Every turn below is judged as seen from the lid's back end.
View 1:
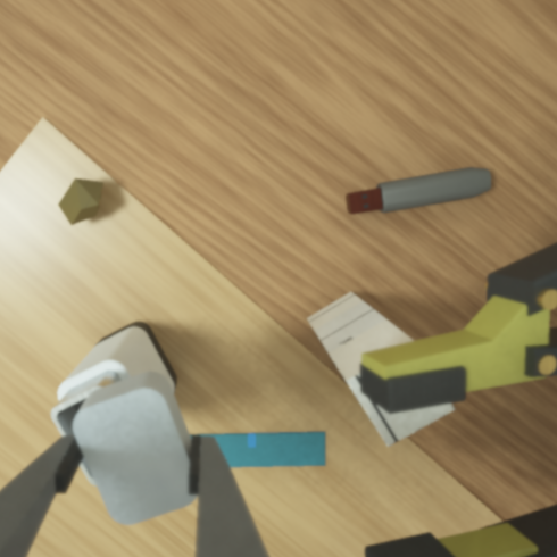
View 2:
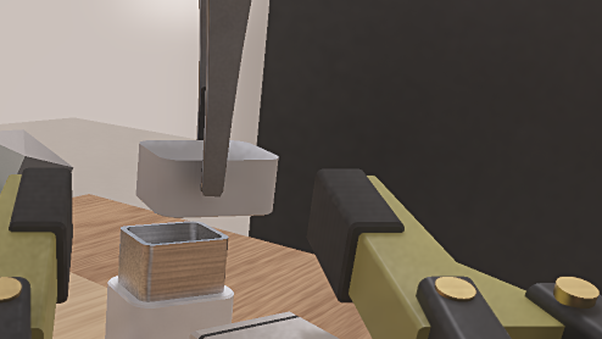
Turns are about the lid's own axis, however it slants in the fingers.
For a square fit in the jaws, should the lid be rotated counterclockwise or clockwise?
Clockwise

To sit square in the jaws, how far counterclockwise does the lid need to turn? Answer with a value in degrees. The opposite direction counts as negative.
-20
